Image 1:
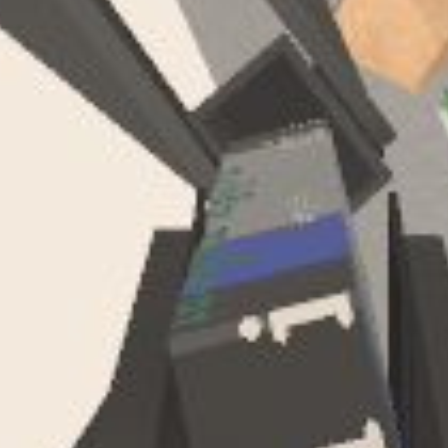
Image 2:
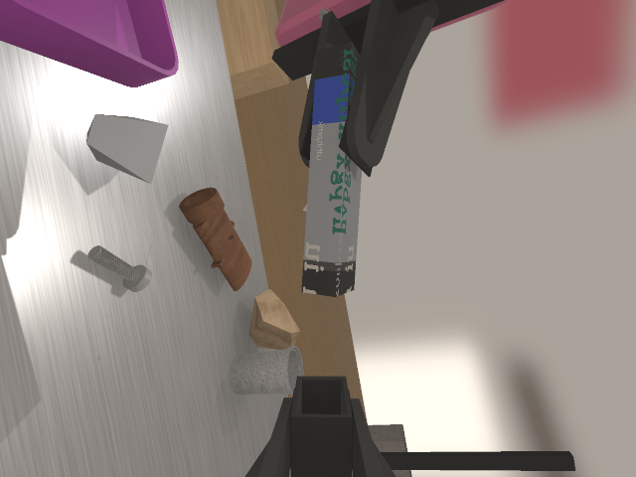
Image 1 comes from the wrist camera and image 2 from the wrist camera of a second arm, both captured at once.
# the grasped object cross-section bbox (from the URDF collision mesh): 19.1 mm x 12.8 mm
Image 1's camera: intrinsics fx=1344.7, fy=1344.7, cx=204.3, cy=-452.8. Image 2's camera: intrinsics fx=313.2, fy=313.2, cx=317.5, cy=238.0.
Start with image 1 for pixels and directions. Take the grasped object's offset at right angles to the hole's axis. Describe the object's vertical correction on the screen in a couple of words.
Move it up

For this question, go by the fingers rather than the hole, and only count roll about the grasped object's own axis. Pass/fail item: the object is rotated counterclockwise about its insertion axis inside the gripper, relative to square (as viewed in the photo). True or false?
True

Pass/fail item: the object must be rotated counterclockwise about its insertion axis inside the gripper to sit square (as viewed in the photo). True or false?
False

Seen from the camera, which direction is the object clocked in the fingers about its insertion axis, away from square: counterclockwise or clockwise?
counterclockwise

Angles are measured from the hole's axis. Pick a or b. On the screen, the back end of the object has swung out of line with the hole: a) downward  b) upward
a

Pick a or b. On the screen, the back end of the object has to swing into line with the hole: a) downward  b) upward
b

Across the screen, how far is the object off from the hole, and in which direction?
0.8 mm to the right

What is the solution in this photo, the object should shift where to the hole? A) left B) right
A

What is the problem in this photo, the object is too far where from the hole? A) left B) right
B

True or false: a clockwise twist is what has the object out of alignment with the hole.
True

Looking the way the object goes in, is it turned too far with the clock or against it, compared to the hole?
With it

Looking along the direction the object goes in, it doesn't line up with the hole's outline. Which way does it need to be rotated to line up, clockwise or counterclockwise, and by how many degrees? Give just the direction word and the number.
counterclockwise 25
